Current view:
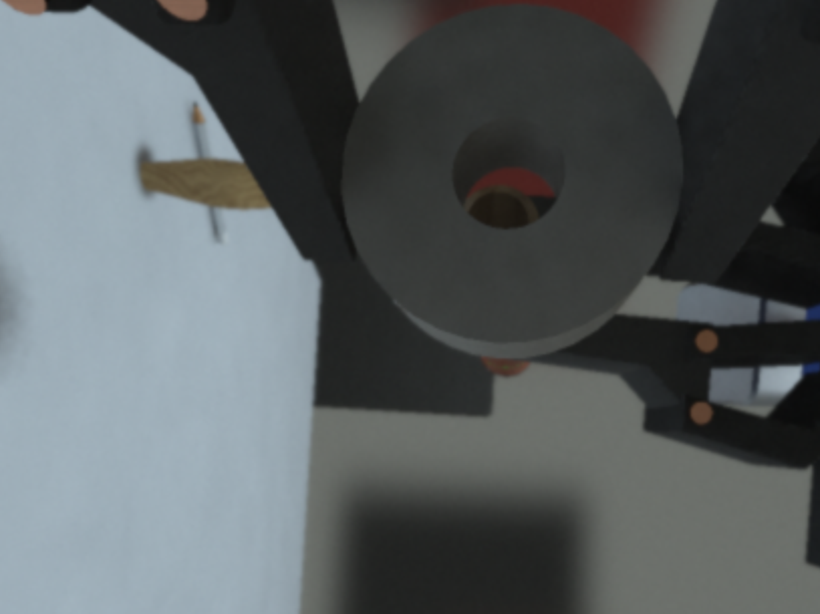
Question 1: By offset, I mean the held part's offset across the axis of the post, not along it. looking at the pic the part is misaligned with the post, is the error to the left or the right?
to the right
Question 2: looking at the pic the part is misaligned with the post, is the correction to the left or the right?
to the left
